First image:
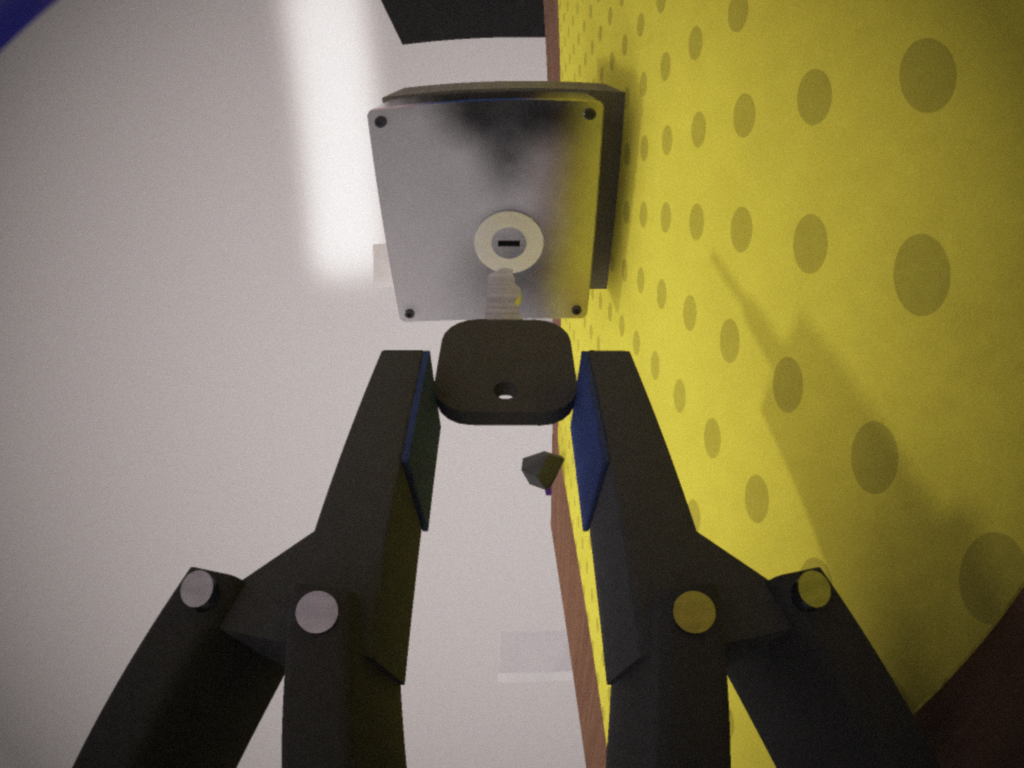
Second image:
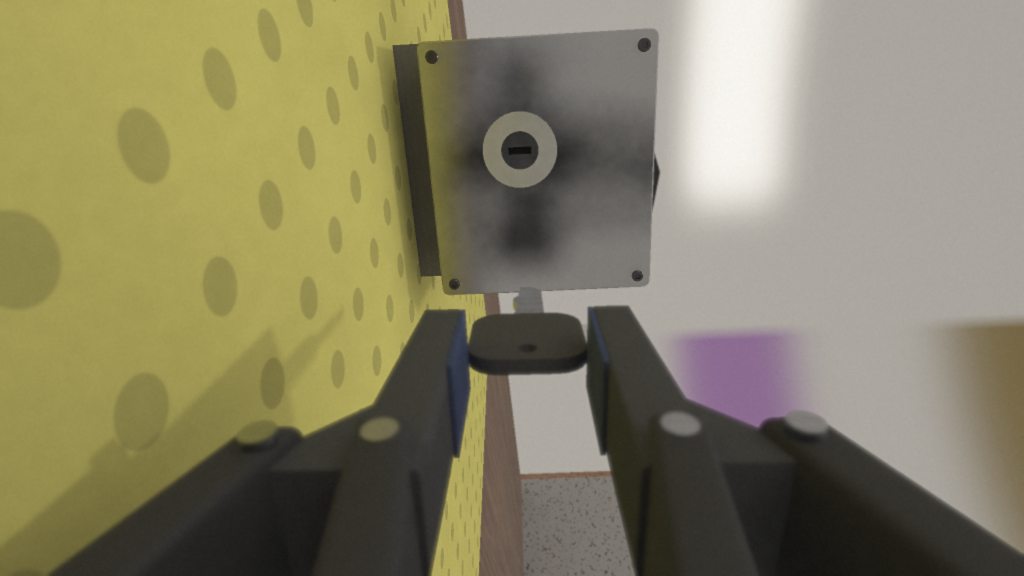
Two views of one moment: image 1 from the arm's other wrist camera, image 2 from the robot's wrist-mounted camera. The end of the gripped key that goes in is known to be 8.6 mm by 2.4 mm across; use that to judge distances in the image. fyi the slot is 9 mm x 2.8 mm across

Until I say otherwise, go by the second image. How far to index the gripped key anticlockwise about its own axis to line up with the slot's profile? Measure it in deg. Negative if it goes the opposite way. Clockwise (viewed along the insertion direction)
1
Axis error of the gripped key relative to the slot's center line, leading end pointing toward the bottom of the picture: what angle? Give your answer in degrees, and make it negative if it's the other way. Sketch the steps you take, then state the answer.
Leading end at (524, 291)
30 mm back along its center line: (526, 335)
If it were straight, that would be at (525, 340)
The difference has a component of 5.2 px toward the top of the picture
At about 4.07 px/mm, that's 5.2 / 4.07 = 1.3 mm
Its rear end leans asin(1.3 / 30) = 2° that way, so its leading end points toward the bottom of the picture
Answer: 2
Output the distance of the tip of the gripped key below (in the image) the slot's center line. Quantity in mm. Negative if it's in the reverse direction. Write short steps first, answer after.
Leading end at (524, 291), slot at (519, 150)
Gap along the axis ≈ 77.7 mm
Pushed straight in, it lands at (523, 221)
Its miss has a component of 70.8 px toward the bottom of the picture
Scale that way ≈ 2.51 px/mm
Offset = 70.8 / 2.51 = 28.2 mm
Answer: 28.2
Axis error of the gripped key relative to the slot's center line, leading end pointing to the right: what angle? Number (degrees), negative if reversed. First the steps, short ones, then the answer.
Leading end at (524, 291)
30 mm back along its center line: (526, 335)
If it were straight, that would be at (525, 340)
The difference has a component of 0.9 px to the right
At about 4.53 px/mm, that's 0.9 / 4.53 = 0.2 mm
Its rear end leans asin(0.2 / 30) = 0° that way
Answer: 0
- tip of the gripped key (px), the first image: (507, 272)
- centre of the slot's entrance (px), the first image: (508, 243)
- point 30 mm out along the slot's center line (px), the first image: (509, 278)
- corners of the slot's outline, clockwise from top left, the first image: (497, 240), (519, 240), (519, 246), (498, 246)
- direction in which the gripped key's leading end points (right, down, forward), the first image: [0.00, -0.72, 0.69]
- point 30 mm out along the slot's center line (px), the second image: (519, 161)
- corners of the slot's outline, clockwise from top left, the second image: (508, 147), (531, 146), (531, 153), (508, 154)
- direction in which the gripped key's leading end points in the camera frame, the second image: [0.00, -0.32, 0.95]
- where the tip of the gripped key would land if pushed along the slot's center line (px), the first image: (507, 179)
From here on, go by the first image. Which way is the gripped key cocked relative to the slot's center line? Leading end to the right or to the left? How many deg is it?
0°
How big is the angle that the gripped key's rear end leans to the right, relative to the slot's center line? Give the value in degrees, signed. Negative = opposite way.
0
